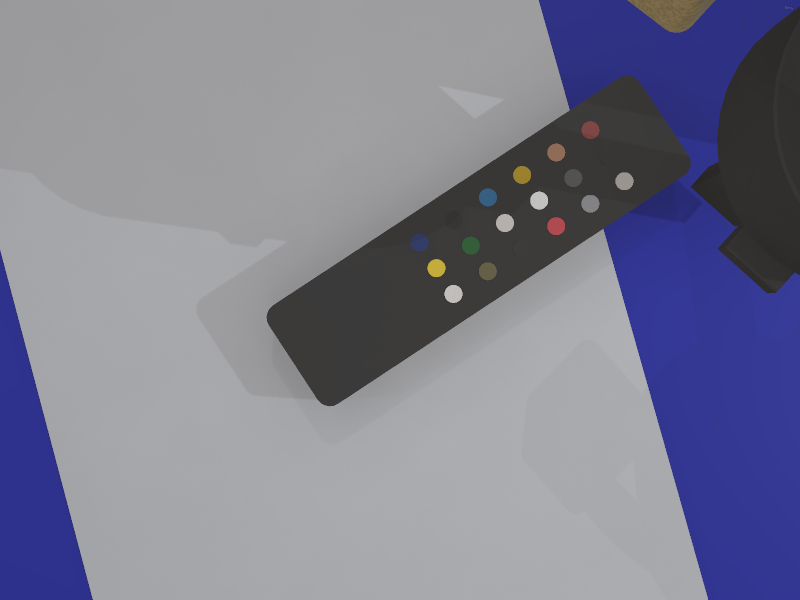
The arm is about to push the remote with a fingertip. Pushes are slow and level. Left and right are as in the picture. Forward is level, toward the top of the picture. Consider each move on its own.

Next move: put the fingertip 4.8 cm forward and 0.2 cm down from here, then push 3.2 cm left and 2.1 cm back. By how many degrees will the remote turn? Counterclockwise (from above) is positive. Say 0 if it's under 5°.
0

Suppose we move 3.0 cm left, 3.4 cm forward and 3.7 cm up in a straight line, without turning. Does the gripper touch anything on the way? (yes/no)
yes

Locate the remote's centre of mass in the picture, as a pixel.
[476, 242]

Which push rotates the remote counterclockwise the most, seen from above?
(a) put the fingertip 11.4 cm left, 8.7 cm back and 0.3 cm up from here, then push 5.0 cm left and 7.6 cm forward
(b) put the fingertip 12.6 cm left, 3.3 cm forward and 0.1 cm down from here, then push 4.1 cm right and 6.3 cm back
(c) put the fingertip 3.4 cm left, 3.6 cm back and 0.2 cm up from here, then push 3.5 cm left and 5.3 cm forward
(c)

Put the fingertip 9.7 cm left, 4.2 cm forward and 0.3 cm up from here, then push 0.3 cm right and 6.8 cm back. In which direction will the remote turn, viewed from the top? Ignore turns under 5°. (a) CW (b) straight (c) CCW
a

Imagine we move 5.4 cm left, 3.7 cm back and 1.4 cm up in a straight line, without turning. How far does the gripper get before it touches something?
All the way

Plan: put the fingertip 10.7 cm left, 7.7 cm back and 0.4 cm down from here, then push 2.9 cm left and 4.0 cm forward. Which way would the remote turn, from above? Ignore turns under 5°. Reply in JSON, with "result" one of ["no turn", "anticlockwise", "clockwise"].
{"result": "clockwise"}
